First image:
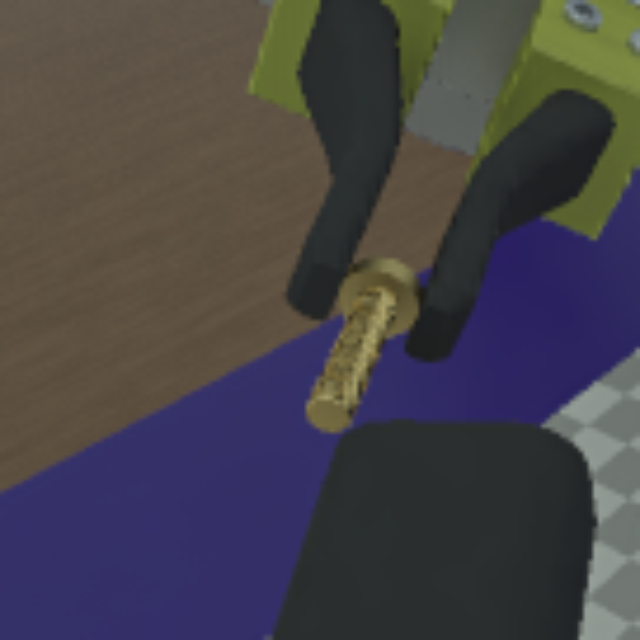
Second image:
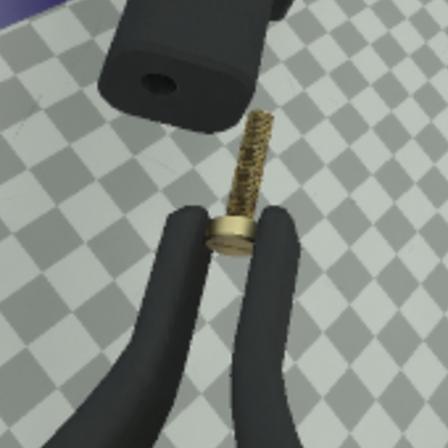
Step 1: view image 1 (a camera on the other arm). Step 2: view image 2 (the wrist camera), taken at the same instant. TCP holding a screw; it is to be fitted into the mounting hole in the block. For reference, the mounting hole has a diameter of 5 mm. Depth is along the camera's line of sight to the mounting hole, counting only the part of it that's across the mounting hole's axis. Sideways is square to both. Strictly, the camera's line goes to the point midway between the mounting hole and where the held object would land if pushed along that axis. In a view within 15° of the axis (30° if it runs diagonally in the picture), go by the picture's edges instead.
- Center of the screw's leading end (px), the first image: [328, 415]
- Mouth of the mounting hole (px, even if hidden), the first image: [500, 480]
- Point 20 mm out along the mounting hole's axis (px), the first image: [535, 323]
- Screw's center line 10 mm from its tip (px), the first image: [358, 347]
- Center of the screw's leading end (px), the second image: [261, 116]
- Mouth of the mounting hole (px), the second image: [158, 87]
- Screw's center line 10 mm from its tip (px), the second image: [247, 178]
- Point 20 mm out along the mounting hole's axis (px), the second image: [121, 208]
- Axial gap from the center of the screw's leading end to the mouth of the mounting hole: 3 mm
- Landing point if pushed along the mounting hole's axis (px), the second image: [264, 98]
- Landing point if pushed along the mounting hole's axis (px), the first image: [318, 444]
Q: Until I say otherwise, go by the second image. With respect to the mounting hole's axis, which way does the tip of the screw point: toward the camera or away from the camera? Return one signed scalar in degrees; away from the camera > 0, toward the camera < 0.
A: -7.6
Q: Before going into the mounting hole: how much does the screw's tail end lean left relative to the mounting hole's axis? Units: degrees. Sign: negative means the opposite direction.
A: 1.0
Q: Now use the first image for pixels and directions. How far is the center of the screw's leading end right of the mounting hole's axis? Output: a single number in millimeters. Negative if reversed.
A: -15
